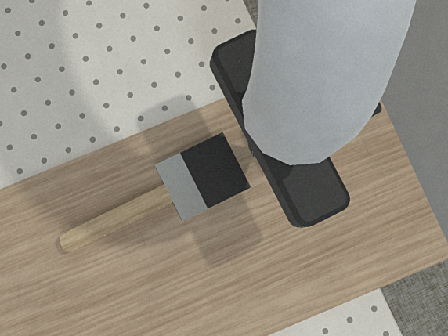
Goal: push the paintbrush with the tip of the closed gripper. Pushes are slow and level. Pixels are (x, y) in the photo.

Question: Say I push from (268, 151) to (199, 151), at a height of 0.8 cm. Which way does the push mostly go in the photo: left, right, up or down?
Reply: left

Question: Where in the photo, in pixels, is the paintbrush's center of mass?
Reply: (171, 192)

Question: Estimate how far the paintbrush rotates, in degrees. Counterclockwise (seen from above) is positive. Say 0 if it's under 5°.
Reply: 10
